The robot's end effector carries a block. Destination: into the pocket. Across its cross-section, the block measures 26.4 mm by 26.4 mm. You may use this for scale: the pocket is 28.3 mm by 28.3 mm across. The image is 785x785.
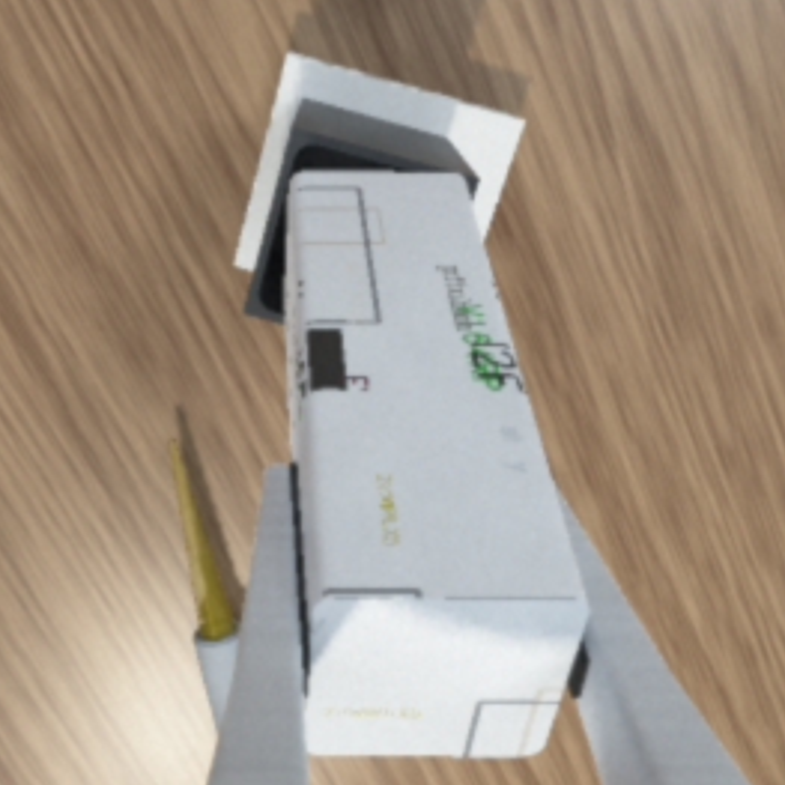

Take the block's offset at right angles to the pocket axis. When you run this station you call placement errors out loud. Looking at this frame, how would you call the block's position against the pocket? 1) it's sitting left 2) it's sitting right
2
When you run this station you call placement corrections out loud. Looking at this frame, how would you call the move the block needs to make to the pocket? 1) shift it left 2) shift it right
1
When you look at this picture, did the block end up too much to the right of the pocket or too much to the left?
right
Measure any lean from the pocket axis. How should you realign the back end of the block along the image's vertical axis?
Tilt it up
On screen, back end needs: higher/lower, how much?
Higher, 20°
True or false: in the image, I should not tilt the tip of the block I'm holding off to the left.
True
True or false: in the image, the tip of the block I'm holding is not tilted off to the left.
False
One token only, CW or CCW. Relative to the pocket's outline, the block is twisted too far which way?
CCW
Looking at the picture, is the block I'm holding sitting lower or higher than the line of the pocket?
higher
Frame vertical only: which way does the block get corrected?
Toward the bottom
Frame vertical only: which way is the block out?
Toward the top
